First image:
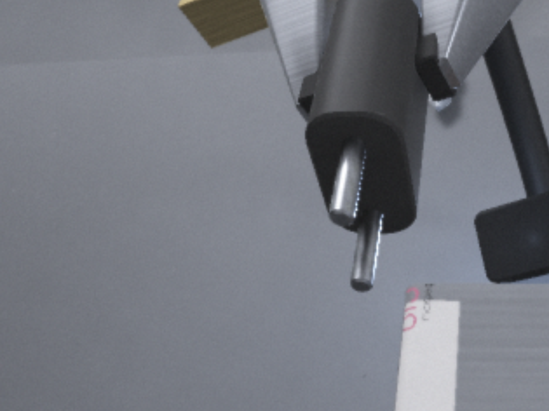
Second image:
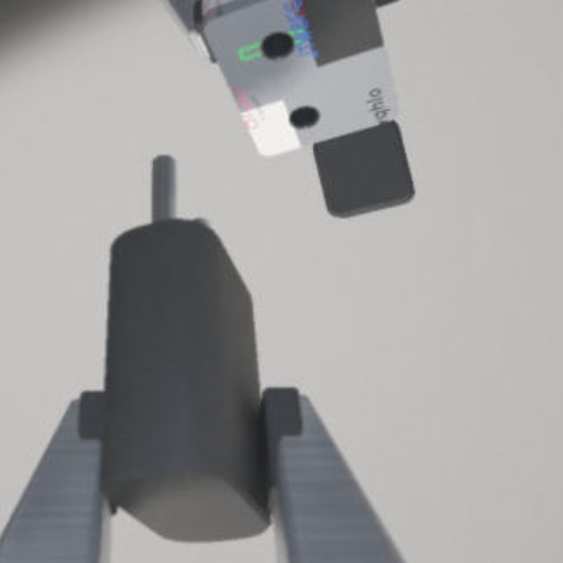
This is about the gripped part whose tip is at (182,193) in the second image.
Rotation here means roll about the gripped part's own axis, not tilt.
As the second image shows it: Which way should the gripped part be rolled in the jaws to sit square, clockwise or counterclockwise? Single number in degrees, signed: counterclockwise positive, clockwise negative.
-19
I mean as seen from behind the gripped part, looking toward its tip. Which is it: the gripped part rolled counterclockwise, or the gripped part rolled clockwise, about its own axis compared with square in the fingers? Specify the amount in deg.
19° counterclockwise
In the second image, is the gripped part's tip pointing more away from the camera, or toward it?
Away
